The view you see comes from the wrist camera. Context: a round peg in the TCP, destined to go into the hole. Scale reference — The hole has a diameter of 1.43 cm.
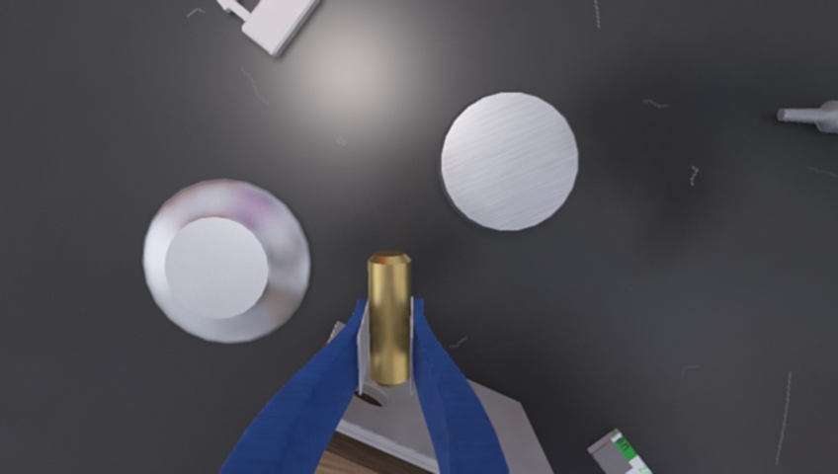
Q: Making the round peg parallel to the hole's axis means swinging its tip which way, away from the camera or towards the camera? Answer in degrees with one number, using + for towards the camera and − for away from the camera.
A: 7
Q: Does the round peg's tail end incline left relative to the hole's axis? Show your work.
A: Tip at (390, 381)
30 mm back along its center line: (389, 291)
If it were straight, that would be at (430, 299)
The difference has a component of 39.7 px left
At about 3.18 px/mm, that's 39.7 / 3.18 = 12.5 mm
Its tail end leans asin(12.5 / 30) = 25° that way, so its tip points right
Answer: Yes
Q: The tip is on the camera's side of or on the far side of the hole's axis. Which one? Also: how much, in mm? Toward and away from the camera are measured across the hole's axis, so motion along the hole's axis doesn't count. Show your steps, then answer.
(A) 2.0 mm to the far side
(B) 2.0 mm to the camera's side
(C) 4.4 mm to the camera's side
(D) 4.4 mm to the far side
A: Tip at (390, 381), hole at (369, 392)
Gap along the axis ≈ 7.6 mm
Pushed straight in, it lands at (380, 401)
Its miss has a component of 2.4 px towards the camera
Scale that way ≈ 1.22 px/mm
Offset = 2.4 / 1.22 = 2.0 mm
Answer: B
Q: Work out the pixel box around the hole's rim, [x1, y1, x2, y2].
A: [349, 380, 389, 405]
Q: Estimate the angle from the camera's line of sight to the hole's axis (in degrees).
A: 68 deg
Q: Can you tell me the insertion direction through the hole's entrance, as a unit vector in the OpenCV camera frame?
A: [-0.43, 0.90, 0.12]
